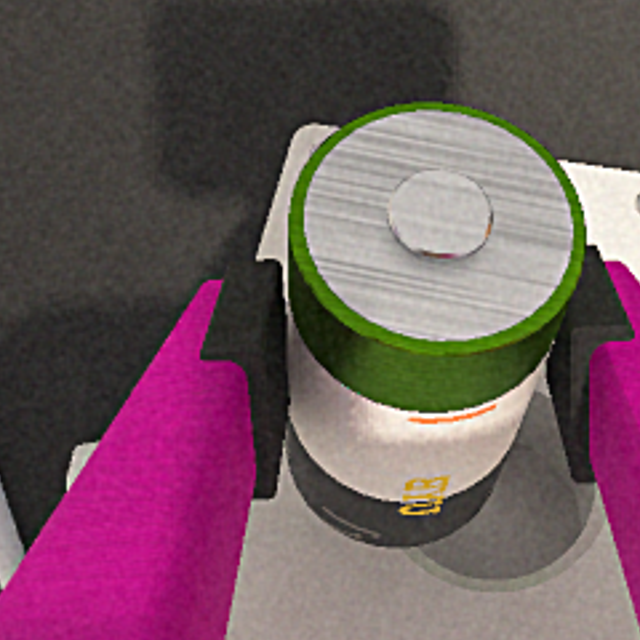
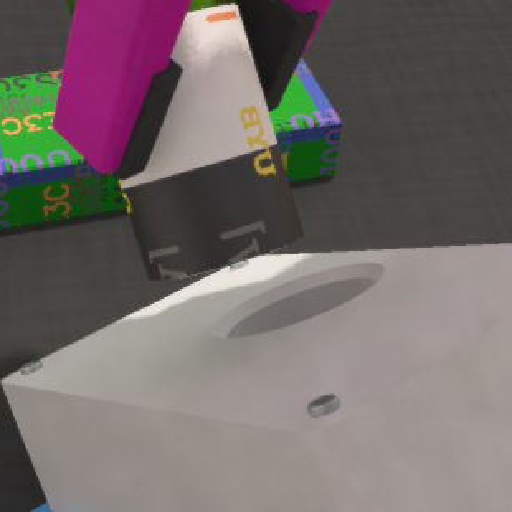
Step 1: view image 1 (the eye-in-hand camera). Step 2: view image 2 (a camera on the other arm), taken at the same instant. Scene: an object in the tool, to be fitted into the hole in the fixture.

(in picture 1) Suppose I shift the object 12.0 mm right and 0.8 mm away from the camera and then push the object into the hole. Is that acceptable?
No. Tilt the object's back end 7 degrees left, pivoting on its leading end. Then make that move, and slide it straight in.
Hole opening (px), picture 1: [492, 470]
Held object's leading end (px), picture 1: [394, 441]
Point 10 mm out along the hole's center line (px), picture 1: [494, 441]
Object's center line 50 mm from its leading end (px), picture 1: [439, 218]
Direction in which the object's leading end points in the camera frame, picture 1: [-0.09, 0.56, 0.83]
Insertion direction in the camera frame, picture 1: [0.03, 0.54, 0.84]
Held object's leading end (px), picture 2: [226, 259]
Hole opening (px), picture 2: [297, 298]
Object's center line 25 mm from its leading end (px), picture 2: [182, 108]
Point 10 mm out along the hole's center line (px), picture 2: [277, 243]
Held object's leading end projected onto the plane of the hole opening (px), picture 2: [252, 328]
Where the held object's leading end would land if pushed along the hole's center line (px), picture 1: [398, 476]
